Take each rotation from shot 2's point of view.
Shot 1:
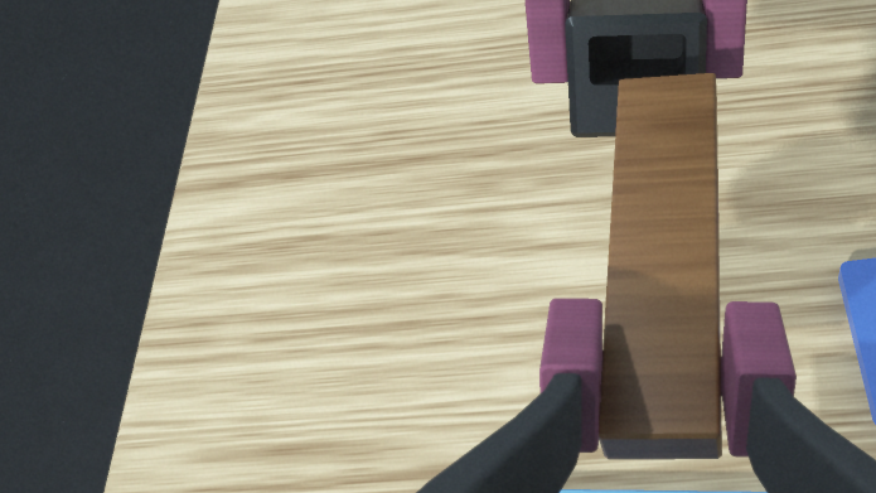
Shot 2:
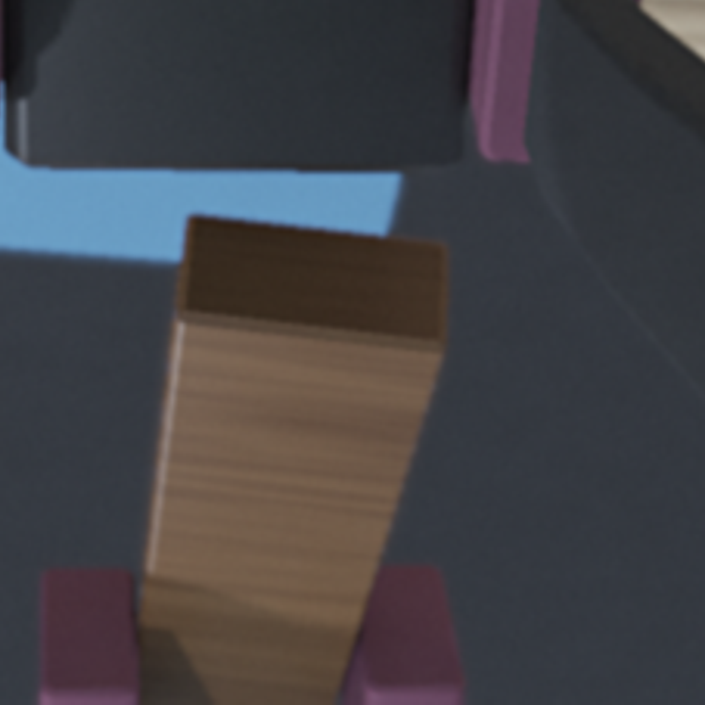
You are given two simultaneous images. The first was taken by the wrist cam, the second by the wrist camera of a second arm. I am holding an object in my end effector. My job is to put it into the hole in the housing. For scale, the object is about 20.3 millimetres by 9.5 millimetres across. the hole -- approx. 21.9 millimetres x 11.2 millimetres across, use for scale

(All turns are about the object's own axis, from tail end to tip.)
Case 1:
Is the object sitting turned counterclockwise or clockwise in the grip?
Clockwise

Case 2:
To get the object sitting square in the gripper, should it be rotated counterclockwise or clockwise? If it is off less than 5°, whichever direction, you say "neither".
Counterclockwise
